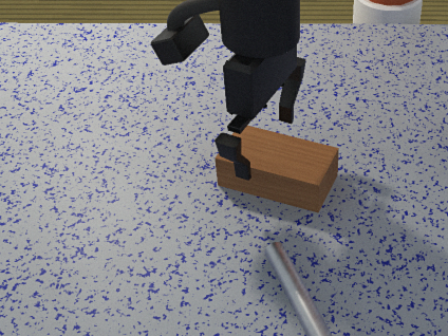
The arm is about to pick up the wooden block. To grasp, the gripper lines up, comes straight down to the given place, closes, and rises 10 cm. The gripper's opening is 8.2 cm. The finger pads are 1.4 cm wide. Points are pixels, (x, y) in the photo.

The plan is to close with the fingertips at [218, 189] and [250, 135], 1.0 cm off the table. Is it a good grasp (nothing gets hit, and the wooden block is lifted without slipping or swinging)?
Yes.
